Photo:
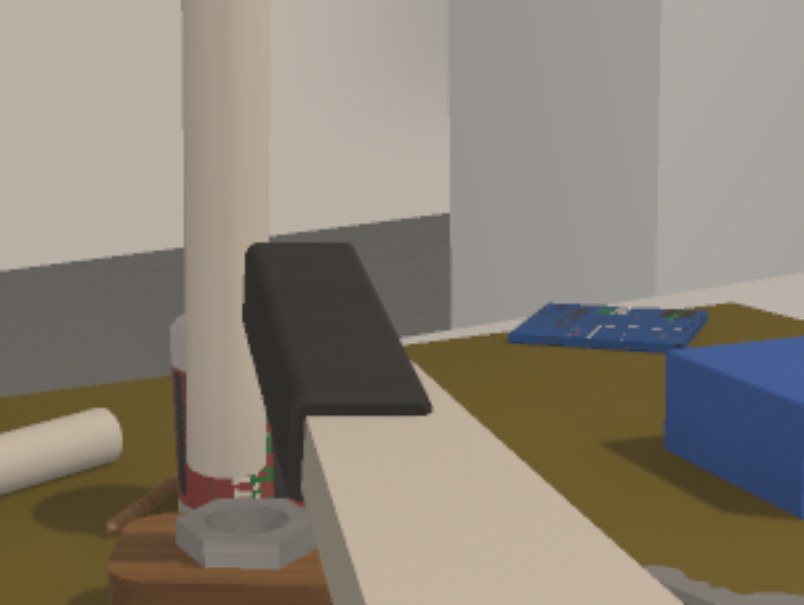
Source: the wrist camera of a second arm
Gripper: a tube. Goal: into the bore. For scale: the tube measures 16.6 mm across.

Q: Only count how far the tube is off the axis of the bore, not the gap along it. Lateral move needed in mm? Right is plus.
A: 3.7 mm

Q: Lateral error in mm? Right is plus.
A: -3.7 mm

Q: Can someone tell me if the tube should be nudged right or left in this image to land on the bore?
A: It should be nudged right.

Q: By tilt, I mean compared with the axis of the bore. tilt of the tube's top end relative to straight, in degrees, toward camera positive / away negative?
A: +9°

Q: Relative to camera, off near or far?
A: Near

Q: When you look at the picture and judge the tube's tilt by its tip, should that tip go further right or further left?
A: The tip should go further right.
